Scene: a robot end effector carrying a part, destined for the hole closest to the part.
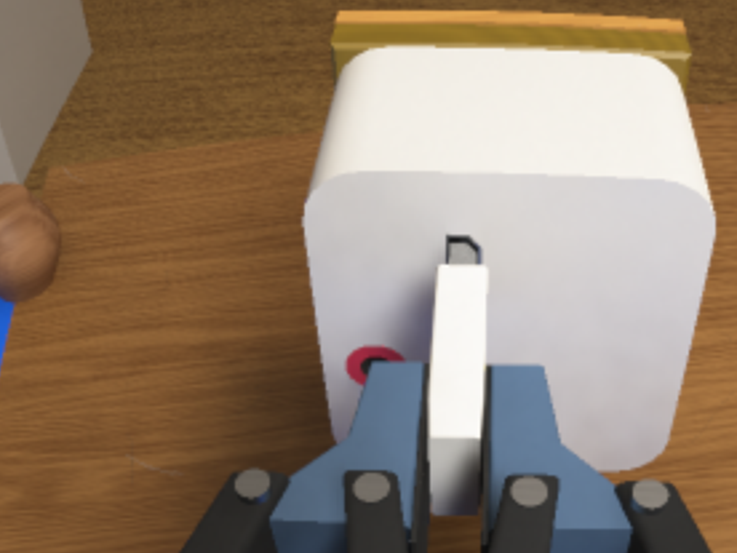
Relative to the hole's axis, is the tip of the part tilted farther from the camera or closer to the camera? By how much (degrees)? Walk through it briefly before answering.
Tip at [463, 274]
30 mm back along its center line: [457, 406]
If it were straight, that would be at [457, 406]
The difference has a component of 0.2 px closer to the camera
At about 4.43 px/mm, that's 0.2 / 4.43 = 0.0 mm
Its tail end leans asin(0.0 / 30) = 0° that way
=> 0 degrees
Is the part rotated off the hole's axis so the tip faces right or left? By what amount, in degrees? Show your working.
Tip at [463, 274]
30 mm back along its center line: [457, 406]
If it were straight, that would be at [457, 406]
The difference has a component of 0.6 px right
At about 6.68 px/mm, that's 0.6 / 6.68 = 0.1 mm
Its tail end leans asin(0.1 / 30) = 0° that way
=> 0 degrees
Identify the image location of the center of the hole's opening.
[463, 270]
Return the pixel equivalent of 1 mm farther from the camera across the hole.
4.4
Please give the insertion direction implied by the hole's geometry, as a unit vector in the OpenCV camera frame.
[0.02, -0.75, 0.66]
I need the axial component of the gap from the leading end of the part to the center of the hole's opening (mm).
1.1
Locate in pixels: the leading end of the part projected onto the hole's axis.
[463, 274]
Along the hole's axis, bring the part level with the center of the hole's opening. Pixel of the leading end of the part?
[463, 270]
